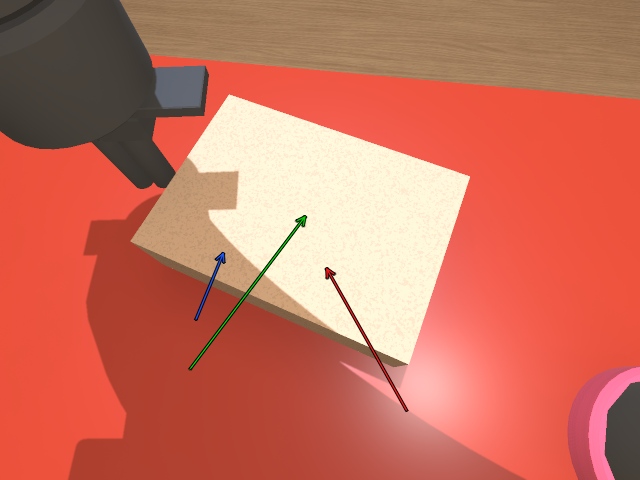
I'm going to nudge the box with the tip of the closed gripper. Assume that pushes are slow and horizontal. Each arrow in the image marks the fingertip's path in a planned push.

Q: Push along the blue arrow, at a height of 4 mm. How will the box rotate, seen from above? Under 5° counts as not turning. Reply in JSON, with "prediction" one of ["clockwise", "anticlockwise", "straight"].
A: {"prediction": "clockwise"}
